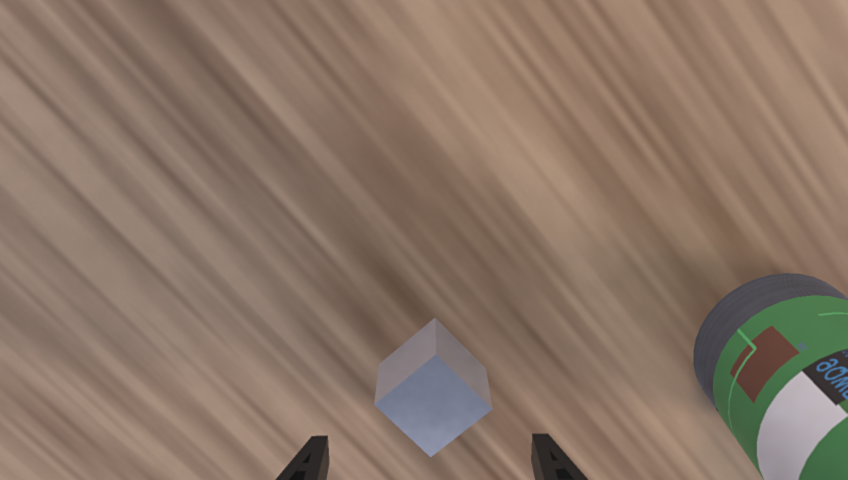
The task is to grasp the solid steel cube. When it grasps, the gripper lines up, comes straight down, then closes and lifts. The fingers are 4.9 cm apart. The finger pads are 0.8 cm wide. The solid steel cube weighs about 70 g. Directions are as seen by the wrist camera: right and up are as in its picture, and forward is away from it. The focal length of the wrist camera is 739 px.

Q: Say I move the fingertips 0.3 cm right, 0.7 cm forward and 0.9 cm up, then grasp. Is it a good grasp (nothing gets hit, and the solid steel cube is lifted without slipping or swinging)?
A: Yes.

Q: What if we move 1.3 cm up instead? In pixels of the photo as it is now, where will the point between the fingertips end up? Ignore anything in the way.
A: (430, 394)
